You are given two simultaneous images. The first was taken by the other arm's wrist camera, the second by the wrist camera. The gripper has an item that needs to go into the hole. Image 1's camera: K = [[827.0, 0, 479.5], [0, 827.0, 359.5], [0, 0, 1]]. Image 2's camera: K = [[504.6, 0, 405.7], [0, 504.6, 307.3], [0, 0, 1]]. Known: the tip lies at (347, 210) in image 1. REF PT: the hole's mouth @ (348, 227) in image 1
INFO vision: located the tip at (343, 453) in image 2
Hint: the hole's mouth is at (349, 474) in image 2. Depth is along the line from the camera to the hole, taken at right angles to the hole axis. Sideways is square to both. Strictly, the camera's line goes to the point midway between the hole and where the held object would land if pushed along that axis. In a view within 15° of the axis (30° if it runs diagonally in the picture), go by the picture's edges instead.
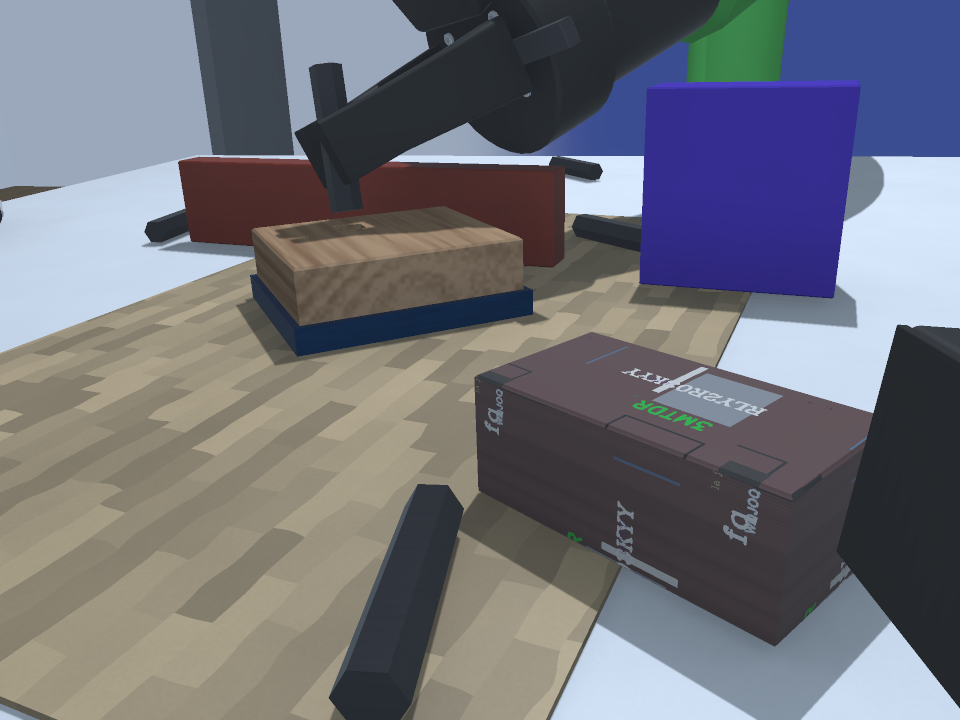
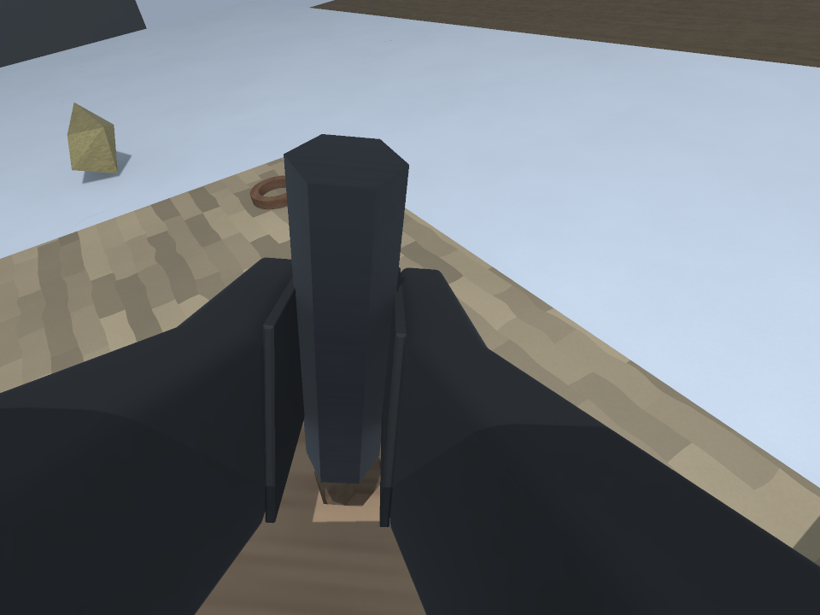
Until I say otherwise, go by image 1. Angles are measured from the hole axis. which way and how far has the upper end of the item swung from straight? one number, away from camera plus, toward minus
+11°
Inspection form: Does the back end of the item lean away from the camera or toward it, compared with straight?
The back end leans 11° away from the camera.
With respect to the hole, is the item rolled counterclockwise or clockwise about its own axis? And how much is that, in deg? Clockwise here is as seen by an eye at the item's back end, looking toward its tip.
Counterclockwise, 8°
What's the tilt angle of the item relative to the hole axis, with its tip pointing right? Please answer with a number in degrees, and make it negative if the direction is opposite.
4
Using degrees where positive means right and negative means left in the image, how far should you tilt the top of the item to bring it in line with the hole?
4°
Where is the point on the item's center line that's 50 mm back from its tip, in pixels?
(325, 69)
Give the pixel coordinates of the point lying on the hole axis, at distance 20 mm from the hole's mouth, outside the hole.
(343, 172)
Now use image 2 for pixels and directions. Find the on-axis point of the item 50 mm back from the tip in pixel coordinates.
(346, 170)
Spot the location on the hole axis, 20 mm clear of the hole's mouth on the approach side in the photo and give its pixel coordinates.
(324, 400)
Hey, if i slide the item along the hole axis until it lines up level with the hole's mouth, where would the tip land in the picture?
(350, 473)
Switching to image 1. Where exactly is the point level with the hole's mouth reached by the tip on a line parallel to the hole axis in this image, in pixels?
(348, 227)
